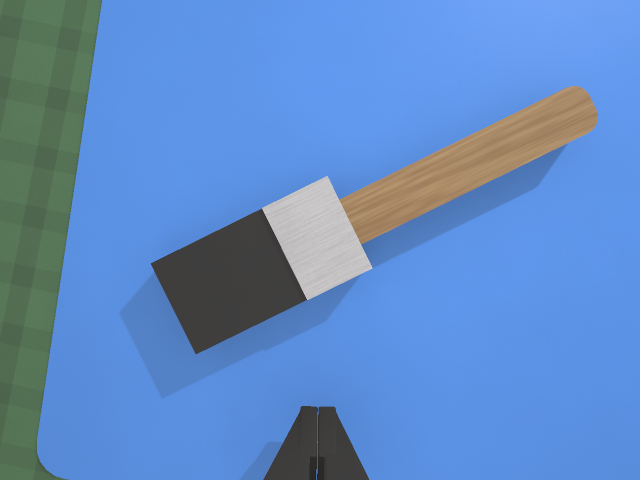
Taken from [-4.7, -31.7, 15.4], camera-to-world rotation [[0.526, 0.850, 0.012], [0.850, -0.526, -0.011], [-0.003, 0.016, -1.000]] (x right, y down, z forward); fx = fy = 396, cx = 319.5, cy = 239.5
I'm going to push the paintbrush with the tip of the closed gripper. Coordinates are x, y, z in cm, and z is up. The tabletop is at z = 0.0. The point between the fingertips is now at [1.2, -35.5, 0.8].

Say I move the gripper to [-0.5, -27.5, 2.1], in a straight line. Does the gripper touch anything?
No.

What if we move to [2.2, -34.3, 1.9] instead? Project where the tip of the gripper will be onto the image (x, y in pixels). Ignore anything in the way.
[363, 444]

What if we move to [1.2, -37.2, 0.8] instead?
[279, 447]
